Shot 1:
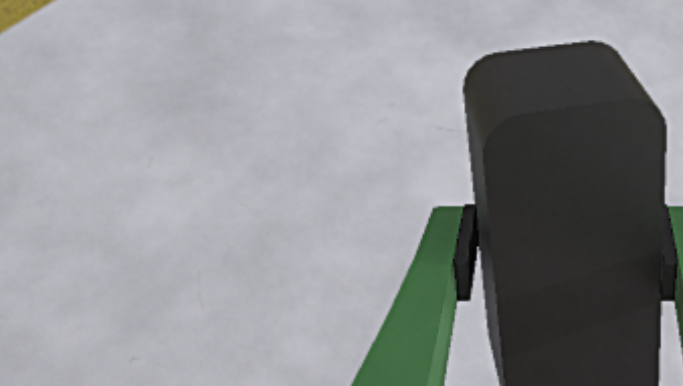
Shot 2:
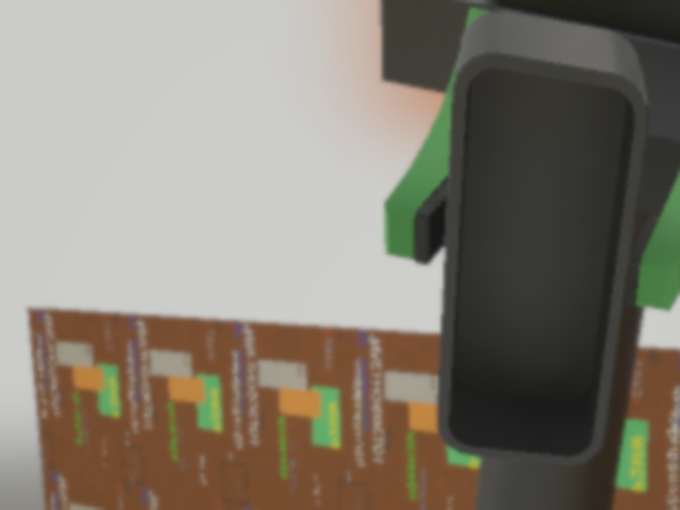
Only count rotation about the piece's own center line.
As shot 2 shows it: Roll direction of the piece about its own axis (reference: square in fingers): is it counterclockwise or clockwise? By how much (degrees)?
clockwise, 2°
